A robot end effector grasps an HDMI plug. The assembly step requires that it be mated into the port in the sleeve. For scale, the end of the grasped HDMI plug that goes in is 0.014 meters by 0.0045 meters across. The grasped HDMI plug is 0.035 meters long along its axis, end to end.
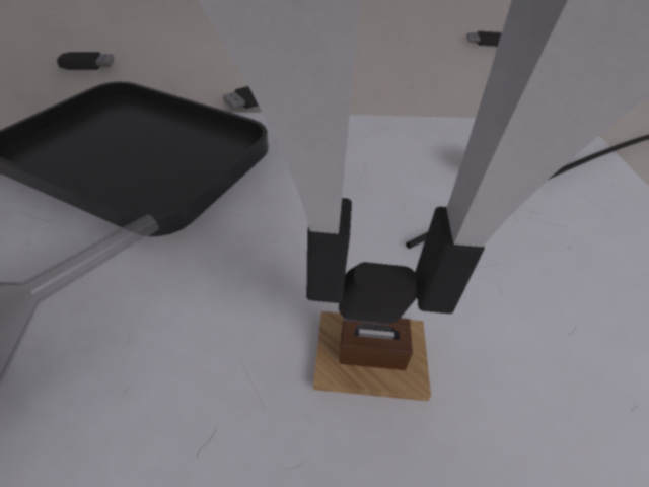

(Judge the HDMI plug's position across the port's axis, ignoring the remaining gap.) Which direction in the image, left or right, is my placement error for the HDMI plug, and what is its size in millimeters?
Left, 5 mm
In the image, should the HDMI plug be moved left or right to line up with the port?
Right
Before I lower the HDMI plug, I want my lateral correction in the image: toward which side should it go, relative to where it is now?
The right.
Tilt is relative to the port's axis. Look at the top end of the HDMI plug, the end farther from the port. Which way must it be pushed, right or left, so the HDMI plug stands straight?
Left
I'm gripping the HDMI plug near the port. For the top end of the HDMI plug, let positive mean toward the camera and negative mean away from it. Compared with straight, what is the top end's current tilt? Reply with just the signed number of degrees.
18.5
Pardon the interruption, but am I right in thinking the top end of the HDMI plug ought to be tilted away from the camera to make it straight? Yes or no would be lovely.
Yes
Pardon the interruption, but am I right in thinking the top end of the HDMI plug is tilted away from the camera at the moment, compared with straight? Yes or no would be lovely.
No
